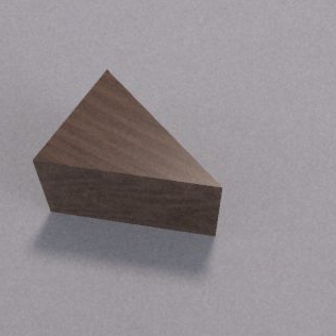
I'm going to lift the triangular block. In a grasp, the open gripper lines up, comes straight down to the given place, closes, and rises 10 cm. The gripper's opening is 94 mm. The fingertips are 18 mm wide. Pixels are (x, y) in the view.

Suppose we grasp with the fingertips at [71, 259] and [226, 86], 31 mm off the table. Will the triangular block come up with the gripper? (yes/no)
yes
